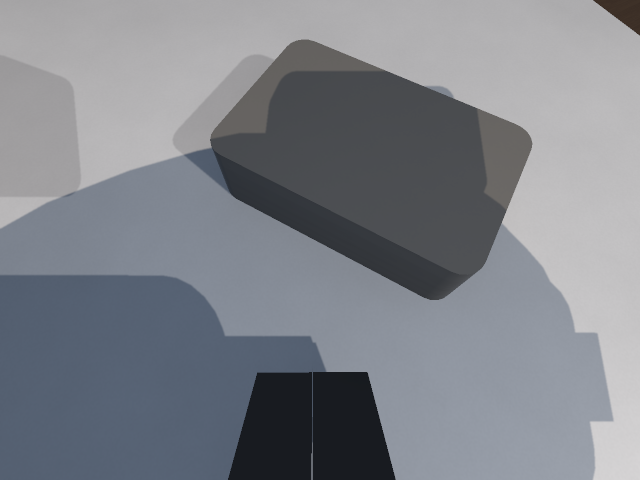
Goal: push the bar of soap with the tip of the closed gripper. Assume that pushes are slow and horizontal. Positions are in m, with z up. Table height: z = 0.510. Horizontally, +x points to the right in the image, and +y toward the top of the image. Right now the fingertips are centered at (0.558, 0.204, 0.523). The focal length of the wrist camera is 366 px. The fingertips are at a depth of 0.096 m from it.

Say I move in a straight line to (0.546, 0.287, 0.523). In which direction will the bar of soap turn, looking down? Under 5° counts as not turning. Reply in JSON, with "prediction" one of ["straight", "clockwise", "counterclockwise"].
{"prediction": "clockwise"}
